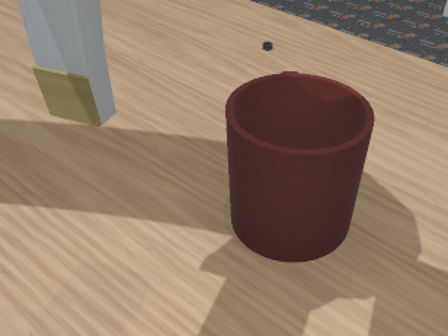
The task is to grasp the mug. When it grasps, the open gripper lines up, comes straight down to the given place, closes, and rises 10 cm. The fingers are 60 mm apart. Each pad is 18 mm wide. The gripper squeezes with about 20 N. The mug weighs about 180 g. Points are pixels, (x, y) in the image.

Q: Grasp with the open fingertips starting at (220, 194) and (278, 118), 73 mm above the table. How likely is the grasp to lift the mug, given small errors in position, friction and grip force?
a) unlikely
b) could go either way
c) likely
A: b
